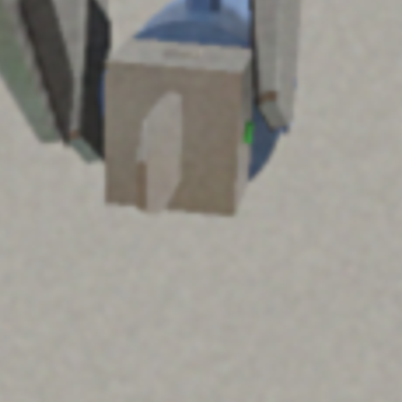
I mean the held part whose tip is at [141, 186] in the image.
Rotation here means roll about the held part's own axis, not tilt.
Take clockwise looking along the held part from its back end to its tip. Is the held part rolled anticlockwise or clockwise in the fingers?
anticlockwise

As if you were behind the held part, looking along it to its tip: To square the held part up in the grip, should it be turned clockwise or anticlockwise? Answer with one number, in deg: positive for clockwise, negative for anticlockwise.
17

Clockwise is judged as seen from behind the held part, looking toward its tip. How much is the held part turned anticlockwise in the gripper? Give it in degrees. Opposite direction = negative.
17

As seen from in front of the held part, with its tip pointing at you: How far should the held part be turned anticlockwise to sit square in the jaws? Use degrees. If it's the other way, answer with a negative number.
17
